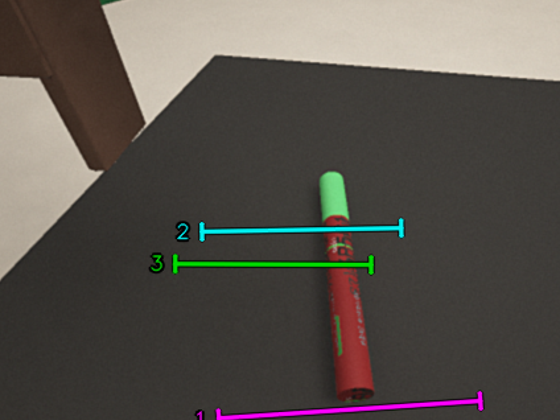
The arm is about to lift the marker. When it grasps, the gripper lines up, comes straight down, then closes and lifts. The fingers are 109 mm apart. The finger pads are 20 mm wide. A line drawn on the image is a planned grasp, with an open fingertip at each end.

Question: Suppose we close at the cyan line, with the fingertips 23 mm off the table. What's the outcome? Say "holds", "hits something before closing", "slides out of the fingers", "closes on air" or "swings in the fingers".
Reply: closes on air
